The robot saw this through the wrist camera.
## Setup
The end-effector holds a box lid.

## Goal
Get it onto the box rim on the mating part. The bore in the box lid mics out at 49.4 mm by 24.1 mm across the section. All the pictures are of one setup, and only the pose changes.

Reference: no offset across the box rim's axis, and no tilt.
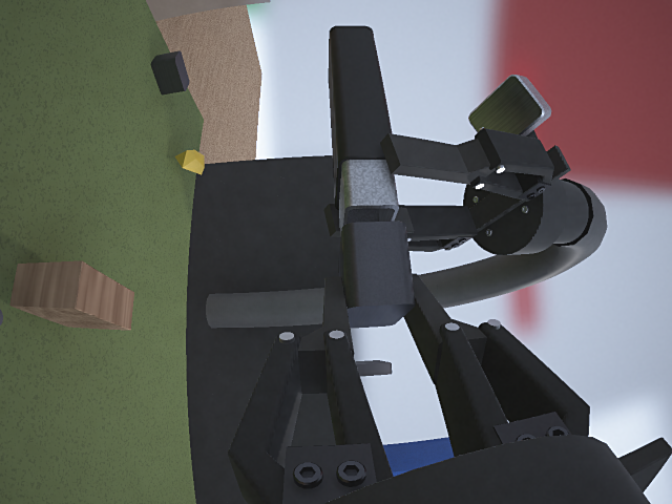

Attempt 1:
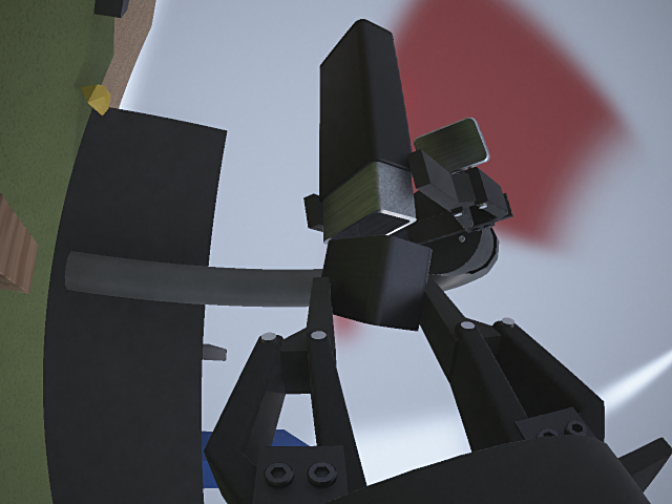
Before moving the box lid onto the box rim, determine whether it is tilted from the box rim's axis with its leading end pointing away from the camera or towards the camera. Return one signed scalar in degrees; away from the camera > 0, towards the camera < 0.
-9
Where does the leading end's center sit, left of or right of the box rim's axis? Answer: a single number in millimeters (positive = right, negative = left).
4
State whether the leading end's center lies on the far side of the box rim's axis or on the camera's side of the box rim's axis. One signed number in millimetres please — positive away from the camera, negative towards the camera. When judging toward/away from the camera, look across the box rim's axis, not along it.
-5

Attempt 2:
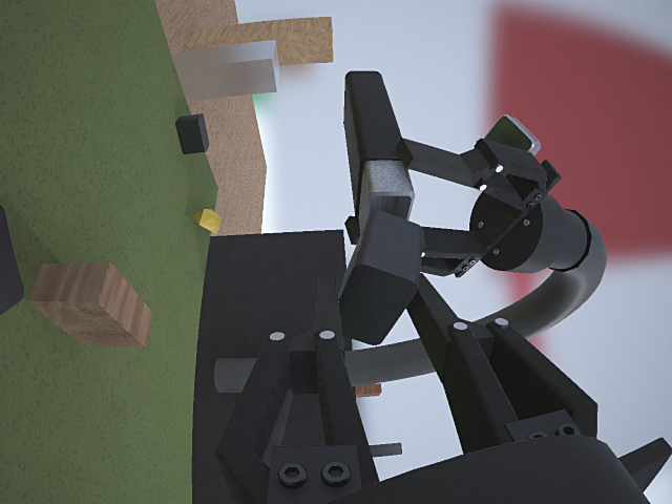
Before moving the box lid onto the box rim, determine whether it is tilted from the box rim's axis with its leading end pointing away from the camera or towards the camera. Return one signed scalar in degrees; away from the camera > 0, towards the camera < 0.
13
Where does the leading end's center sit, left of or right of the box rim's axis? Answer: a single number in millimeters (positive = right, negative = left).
-5
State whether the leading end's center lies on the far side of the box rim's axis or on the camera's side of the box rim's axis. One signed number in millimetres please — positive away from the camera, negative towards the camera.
-2

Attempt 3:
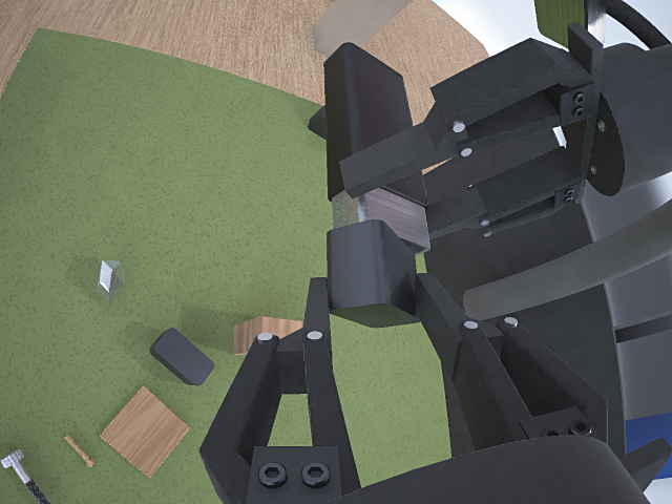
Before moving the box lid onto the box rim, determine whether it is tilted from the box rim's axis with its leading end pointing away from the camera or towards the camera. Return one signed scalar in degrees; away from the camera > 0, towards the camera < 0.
1
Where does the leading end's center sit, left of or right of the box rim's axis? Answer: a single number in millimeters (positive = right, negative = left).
-5
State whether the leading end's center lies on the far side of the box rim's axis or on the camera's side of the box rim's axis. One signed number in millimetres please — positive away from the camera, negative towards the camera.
-7
